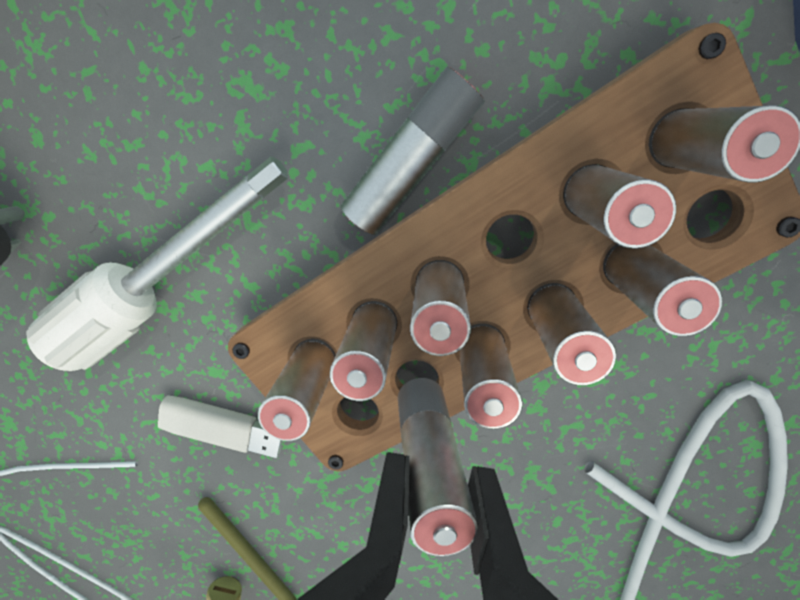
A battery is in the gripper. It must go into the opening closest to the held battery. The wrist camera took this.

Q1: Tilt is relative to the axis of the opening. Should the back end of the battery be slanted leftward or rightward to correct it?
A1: It should be slanted leftward.
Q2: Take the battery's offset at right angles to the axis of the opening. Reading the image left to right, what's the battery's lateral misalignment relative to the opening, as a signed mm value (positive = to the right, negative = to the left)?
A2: +1.6 mm
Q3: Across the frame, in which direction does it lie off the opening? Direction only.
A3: right
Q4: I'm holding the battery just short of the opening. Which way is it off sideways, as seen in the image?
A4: Right.
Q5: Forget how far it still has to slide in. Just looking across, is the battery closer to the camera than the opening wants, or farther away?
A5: closer
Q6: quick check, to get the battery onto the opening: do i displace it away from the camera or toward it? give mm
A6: away from the camera, 1.5 mm
